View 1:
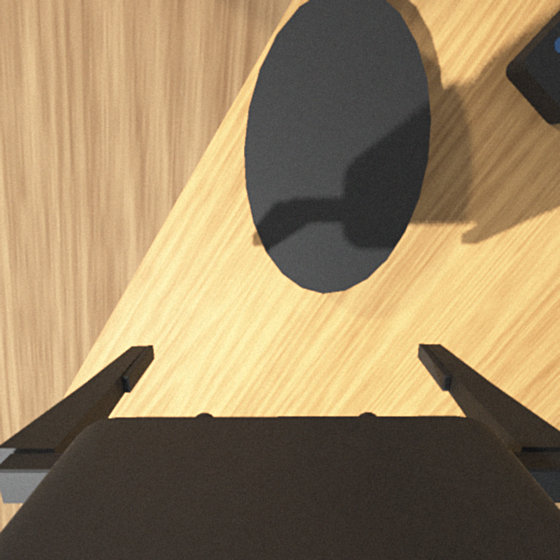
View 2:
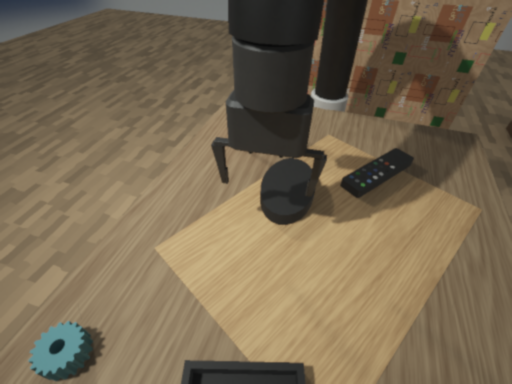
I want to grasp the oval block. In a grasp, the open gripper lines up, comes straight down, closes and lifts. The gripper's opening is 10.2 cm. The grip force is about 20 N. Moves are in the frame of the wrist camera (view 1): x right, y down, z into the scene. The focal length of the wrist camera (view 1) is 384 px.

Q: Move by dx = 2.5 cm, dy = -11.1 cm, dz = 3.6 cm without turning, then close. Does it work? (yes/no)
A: yes
